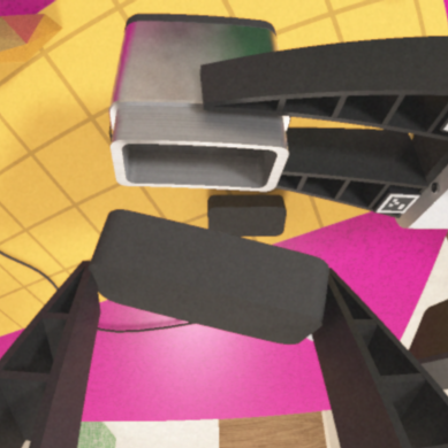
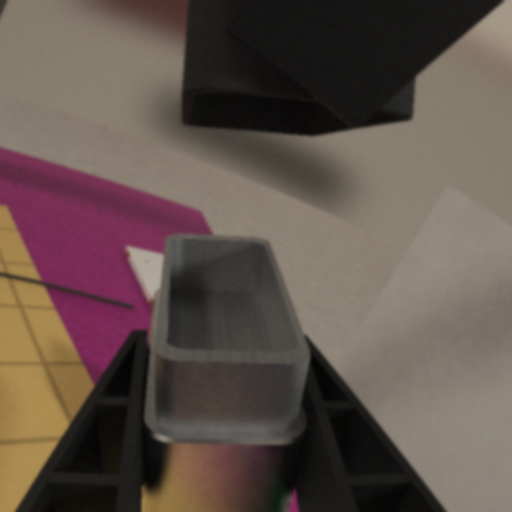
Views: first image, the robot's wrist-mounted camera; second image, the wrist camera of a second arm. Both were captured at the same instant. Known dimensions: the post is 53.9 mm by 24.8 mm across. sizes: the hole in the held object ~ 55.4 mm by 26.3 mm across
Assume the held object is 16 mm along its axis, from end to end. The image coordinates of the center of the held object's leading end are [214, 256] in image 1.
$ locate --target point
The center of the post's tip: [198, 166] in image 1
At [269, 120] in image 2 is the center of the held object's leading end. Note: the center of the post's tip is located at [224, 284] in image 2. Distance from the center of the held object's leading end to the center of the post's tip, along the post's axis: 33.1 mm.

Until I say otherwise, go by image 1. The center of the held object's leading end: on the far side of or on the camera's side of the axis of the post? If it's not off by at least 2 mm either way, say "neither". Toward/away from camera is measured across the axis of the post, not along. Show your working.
Image 1: leading end at [214, 256], post at [198, 166]
Image 2: leading end at [269, 120], post at [224, 284]
Let g be the gap along the axis, d the offset away from image 1's camera, and s the offset to the right in image 1
s ≈ 4.7 mm
In image 1 it looks 24.1 mm out along the axis: 0.81 g + 0.59 d - 0.01 s = 24.1
In image 2 it looks 5.3 mm across the axis (right is positive): -0.98 d + 0.18 s = 5.3
Solving: g = 33.1 mm, d = -4.5 mm
=> camera's side
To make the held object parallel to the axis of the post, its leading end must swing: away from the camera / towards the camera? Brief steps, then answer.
If it were straight, the held object would be seen about 66° from end-on
It's seen about 65° from end-on
Its back end leans 66 - 65 = 1° towards the camera, so its leading end points away from the camera
=> towards
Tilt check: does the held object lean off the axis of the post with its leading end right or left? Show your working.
Leading end at [214, 256]
10 mm back along its center line: [206, 290]
If it were straight, that would be at [215, 291]
The difference has a component of 8.7 px left
At about 3.83 px/mm, that's 8.7 / 3.83 = 2.3 mm
Its back end leans asin(2.3 / 10) = 13° that way, so its leading end points right
=> right
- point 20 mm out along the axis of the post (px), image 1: [198, 221]
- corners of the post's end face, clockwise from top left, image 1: [109, 140], [291, 148], [273, 191], [117, 185]
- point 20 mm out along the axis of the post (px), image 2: [232, 185]
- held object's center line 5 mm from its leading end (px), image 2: [271, 91]
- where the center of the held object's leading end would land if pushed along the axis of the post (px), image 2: [251, 295]
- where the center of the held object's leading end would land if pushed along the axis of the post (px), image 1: [213, 158]
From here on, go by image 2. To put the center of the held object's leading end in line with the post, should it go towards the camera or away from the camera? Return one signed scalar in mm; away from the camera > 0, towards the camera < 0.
+3.6
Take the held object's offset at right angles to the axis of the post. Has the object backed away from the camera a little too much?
No
